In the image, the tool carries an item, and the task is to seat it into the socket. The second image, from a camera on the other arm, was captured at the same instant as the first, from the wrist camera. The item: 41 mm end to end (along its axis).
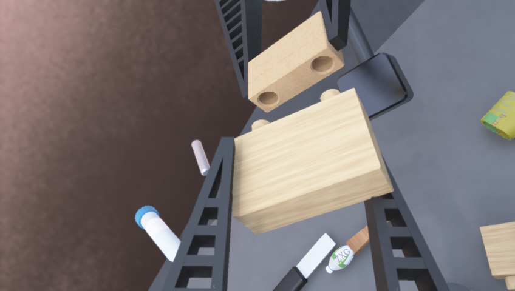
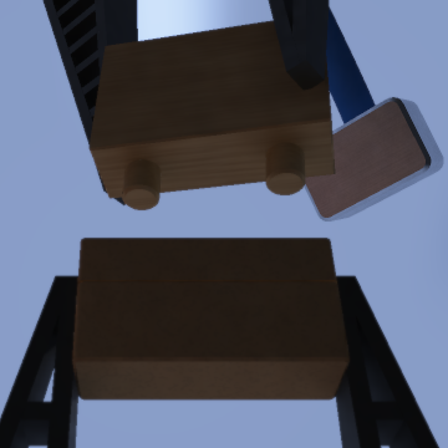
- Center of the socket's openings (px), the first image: (294, 83)
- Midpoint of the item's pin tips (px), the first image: (294, 111)
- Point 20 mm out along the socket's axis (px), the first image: (298, 119)
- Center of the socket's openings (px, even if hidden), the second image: (203, 260)
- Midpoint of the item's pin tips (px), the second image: (211, 192)
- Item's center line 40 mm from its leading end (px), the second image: (216, 59)
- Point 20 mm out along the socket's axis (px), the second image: (199, 176)
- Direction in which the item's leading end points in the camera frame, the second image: [-0.07, 0.82, -0.57]
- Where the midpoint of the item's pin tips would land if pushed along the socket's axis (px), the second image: (216, 279)
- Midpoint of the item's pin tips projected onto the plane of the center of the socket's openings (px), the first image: (290, 72)
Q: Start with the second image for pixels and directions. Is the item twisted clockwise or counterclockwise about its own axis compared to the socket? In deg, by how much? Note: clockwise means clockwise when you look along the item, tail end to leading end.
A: Clockwise, 13°
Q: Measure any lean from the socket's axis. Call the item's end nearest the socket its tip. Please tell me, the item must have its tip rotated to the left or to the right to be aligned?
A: To the right.
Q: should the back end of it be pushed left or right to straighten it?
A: left
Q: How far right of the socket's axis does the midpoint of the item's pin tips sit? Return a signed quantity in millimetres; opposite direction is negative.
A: 2
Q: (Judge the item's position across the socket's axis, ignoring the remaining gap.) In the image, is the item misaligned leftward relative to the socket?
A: No
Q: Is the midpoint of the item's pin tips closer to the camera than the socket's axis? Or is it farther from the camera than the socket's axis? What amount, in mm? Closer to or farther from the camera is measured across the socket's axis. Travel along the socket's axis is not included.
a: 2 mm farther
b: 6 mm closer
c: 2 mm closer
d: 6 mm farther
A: d
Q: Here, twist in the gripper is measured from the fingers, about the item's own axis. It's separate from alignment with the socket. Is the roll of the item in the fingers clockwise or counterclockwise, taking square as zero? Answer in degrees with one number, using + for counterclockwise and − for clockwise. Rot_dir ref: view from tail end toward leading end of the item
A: 28
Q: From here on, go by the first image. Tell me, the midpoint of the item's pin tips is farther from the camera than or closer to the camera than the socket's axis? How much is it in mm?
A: Closer, 6 mm
